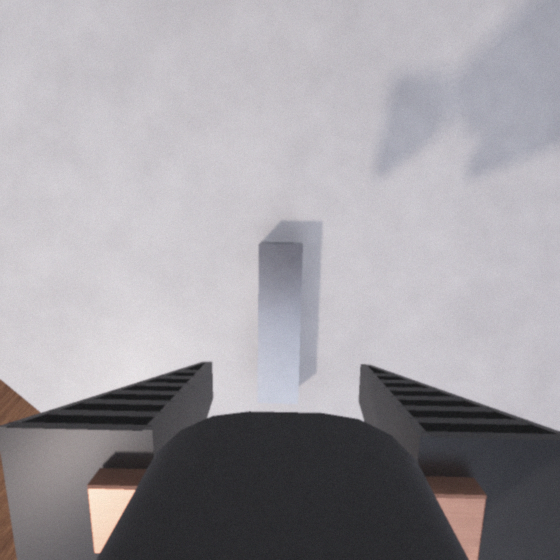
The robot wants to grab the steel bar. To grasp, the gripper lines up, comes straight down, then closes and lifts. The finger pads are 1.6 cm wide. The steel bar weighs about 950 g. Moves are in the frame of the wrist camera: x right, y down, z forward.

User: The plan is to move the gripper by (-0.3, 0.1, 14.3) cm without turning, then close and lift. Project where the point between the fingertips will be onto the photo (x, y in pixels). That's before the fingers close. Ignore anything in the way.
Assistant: (279, 331)

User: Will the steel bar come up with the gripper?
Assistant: Yes

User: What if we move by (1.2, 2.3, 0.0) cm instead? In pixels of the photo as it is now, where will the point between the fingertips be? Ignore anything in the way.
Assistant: (314, 438)

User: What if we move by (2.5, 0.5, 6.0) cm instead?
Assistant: (326, 360)

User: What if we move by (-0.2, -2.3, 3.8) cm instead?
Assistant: (280, 315)

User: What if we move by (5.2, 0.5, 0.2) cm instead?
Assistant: (410, 391)

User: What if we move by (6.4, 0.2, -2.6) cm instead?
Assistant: (480, 411)

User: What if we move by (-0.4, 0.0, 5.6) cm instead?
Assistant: (276, 352)

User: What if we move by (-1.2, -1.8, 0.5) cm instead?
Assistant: (258, 335)

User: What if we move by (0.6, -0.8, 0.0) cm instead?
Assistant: (299, 362)
